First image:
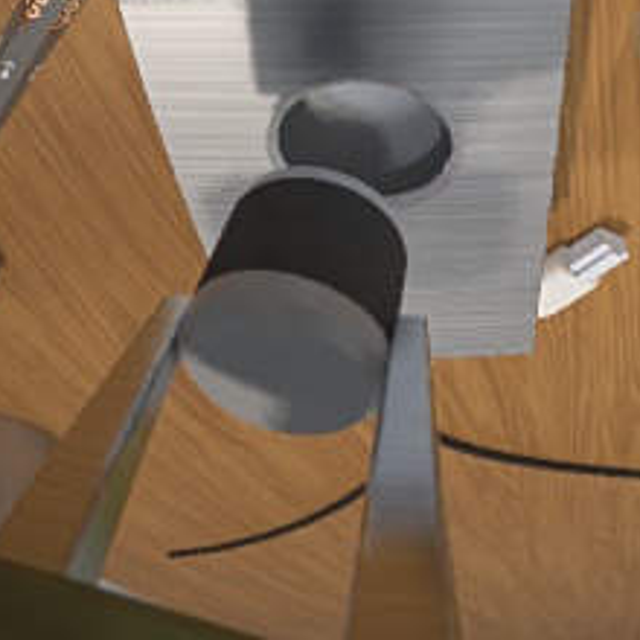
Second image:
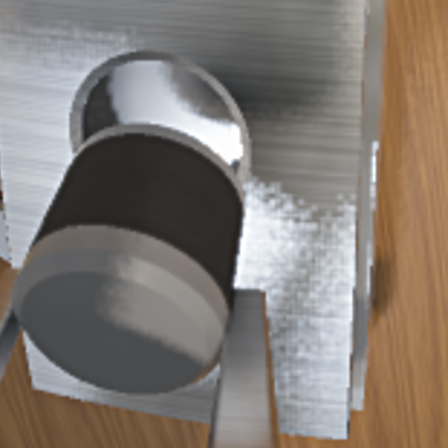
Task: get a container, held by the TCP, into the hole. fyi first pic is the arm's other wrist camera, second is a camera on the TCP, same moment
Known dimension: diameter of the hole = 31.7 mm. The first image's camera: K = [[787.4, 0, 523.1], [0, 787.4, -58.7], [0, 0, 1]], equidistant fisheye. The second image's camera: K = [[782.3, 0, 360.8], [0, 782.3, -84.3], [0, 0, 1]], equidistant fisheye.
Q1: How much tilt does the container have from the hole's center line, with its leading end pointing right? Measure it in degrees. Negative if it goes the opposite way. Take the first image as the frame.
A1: 7.6
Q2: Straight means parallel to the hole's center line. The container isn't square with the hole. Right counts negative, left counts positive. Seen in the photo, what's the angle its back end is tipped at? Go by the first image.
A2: 7.6°
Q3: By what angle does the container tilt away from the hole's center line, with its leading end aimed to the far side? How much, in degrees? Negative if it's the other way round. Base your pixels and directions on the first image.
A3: 12.5
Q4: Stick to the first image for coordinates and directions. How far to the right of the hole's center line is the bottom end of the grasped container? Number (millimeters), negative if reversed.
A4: -6.3
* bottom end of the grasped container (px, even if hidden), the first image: (321, 231)
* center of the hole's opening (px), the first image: (364, 151)
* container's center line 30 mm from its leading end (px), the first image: (280, 369)
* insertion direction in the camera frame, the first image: [-0.11, -0.53, 0.84]
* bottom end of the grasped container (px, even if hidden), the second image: (158, 189)
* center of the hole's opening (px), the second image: (156, 143)
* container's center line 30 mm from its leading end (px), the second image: (116, 326)
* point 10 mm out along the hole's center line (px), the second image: (138, 164)
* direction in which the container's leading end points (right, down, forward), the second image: [-0.02, -0.32, 0.95]
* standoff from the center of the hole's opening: 18.1 mm
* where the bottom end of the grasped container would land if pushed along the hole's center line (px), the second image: (189, 149)
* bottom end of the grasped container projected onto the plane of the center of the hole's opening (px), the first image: (329, 150)
